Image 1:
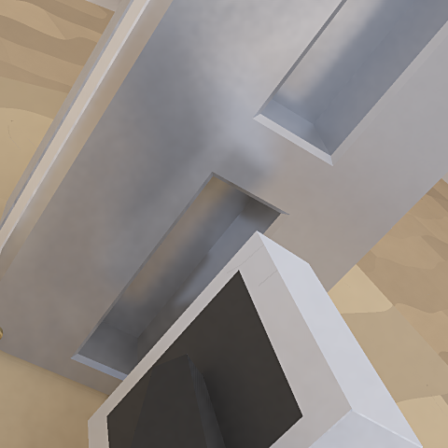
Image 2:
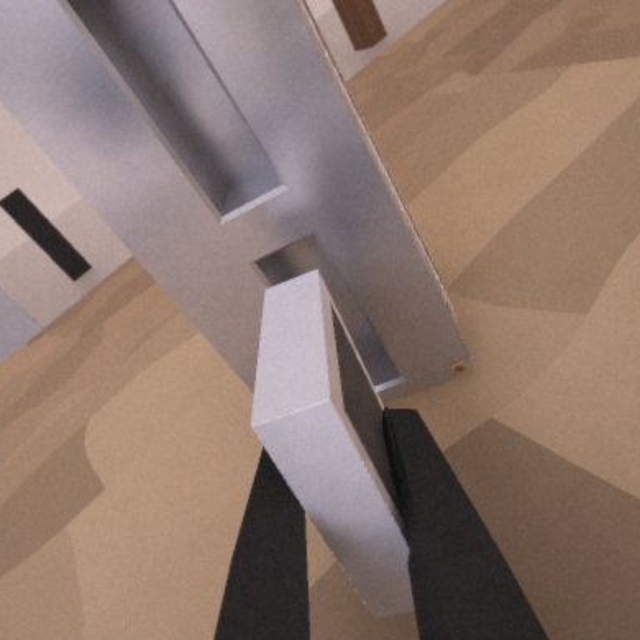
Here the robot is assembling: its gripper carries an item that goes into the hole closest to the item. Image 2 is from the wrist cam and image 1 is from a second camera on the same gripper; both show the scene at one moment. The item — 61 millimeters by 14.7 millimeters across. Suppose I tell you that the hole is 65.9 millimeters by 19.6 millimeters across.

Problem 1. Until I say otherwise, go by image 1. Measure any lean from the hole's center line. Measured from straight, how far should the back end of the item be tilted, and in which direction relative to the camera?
3.5°, away from the camera
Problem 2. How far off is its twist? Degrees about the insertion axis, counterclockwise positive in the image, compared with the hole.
-5.1
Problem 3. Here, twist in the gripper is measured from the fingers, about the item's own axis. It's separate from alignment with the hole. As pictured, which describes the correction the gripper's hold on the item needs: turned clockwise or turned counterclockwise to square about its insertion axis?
It needs to be turned clockwise.
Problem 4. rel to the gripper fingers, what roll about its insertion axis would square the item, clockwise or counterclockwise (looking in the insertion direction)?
clockwise
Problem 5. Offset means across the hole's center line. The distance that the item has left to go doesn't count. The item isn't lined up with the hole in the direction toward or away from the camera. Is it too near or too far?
Too near
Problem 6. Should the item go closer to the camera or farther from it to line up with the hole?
Farther
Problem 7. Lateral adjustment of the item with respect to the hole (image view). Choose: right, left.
Left
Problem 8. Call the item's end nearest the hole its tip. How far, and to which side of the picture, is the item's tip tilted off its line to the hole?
6.2° to the left
